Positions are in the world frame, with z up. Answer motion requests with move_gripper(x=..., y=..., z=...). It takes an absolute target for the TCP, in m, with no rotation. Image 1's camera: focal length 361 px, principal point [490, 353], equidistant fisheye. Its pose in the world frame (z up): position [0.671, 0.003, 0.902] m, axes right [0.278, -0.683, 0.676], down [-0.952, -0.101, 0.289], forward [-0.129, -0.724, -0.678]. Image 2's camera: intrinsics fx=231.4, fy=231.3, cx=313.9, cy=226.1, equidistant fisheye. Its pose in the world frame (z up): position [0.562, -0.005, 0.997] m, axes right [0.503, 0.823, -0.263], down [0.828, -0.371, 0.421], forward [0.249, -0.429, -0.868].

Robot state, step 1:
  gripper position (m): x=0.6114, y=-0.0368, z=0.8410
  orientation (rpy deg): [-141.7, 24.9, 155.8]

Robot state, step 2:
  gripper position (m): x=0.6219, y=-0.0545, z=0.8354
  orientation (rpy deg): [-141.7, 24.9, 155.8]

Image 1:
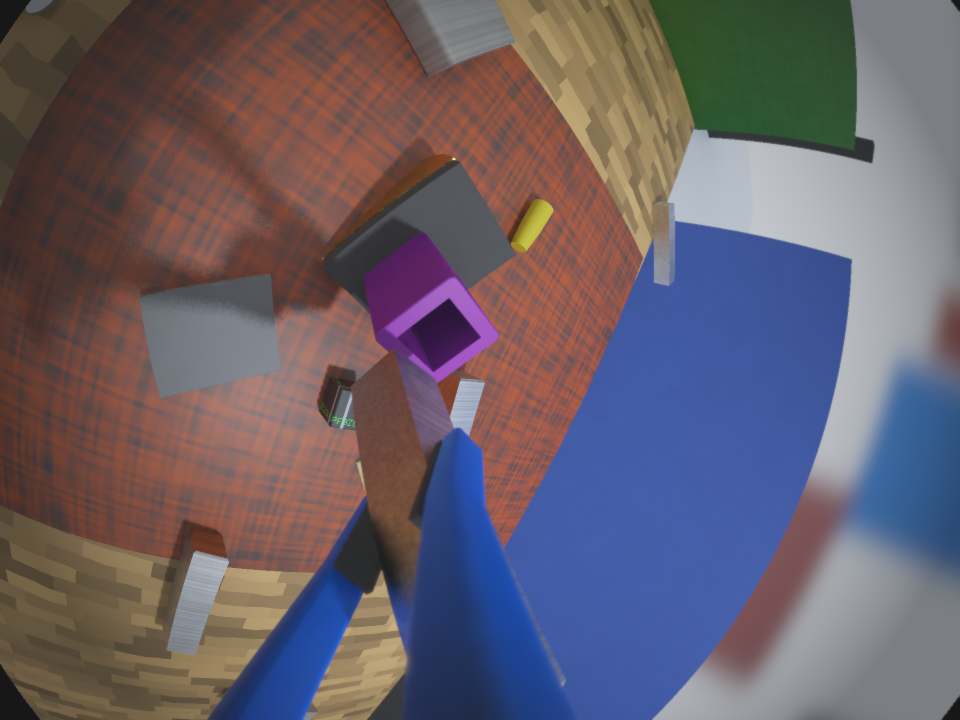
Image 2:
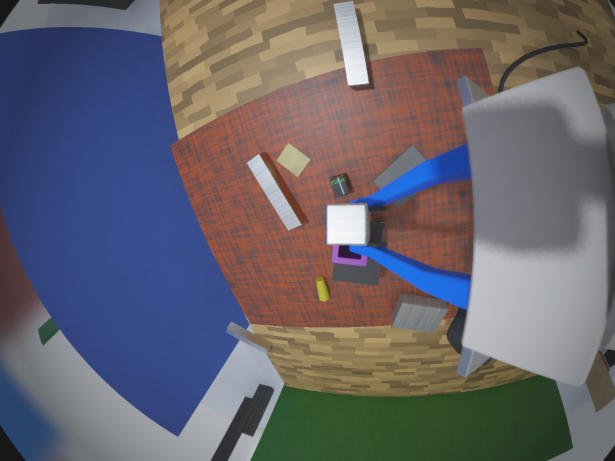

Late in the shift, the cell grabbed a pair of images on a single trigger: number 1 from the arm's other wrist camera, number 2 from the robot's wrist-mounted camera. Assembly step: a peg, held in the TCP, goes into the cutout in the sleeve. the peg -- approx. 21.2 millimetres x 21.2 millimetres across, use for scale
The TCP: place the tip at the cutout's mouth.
move_gripper(x=0.6389, y=-0.0727, z=0.8321)
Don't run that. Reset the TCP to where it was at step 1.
move_gripper(x=0.6114, y=-0.0368, z=0.8410)
